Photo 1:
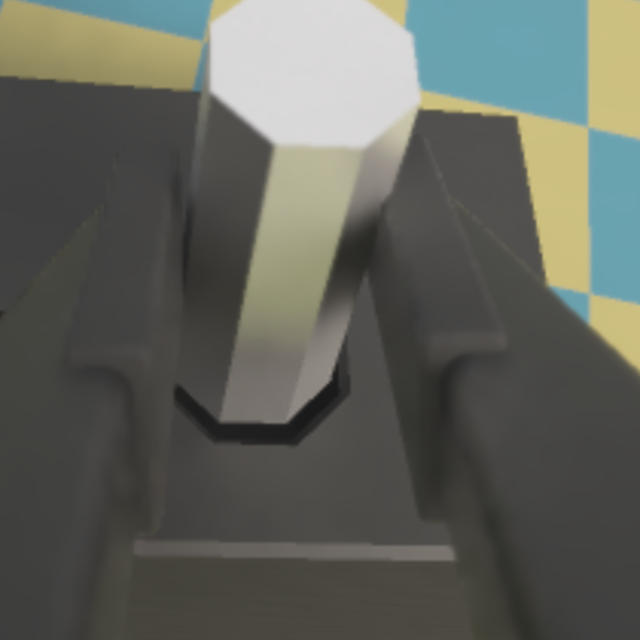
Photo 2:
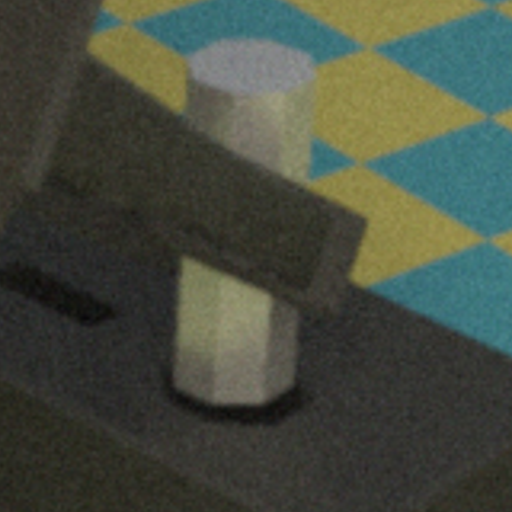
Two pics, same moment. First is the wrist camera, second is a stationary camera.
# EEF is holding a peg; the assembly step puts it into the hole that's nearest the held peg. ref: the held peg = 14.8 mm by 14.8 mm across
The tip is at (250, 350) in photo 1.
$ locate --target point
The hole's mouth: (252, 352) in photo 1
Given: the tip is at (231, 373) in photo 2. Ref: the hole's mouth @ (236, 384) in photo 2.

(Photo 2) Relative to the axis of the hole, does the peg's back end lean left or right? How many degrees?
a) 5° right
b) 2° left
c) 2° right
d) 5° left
b
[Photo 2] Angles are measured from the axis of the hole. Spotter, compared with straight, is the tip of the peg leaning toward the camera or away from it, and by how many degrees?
Toward the camera, 2°
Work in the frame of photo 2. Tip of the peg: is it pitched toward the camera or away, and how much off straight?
Toward, 2°
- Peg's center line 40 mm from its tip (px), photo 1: (309, 84)
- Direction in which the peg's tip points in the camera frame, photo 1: [-0.14, 0.61, 0.78]
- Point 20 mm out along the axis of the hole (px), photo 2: (251, 246)
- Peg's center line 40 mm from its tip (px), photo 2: (250, 85)
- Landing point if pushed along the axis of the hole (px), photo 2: (230, 384)
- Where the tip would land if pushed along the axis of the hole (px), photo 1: (248, 358)
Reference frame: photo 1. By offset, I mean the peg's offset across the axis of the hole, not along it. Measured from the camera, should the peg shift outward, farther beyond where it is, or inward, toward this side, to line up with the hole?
Outward
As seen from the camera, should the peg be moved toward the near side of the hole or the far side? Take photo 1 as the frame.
far
